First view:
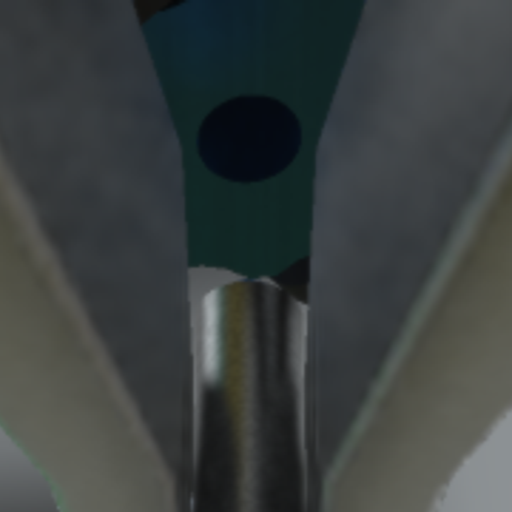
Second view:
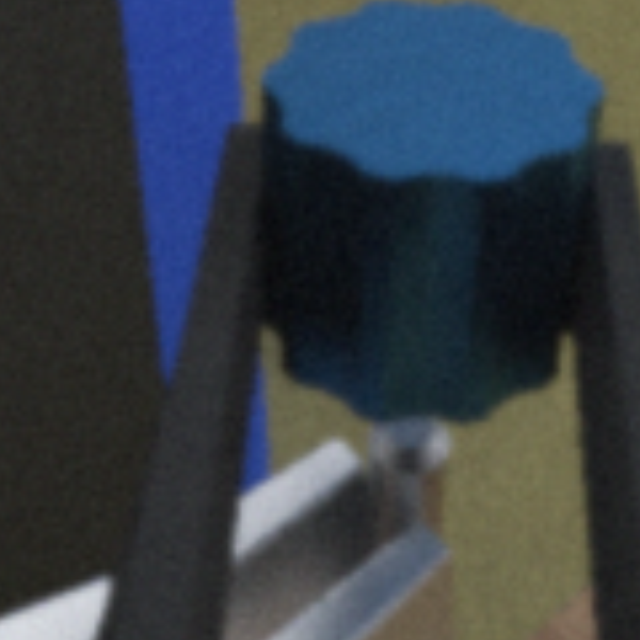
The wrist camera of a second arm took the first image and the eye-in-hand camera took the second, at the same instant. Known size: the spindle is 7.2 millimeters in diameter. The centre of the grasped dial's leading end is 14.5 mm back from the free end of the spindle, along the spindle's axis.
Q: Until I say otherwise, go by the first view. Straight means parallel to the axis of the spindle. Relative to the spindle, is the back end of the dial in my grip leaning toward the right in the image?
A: No
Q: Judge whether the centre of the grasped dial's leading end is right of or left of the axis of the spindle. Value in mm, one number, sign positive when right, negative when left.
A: 0.0
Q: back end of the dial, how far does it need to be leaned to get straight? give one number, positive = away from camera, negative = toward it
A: -4°
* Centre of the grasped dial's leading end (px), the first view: (249, 139)
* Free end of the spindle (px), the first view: (249, 300)
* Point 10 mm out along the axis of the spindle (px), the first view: (249, 187)
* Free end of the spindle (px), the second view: (410, 430)
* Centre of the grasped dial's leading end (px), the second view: (419, 317)
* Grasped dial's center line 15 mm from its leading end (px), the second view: (428, 168)
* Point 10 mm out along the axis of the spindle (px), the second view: (416, 353)
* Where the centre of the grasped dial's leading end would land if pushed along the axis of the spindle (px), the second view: (410, 430)
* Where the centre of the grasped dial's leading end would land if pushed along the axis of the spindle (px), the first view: (249, 300)
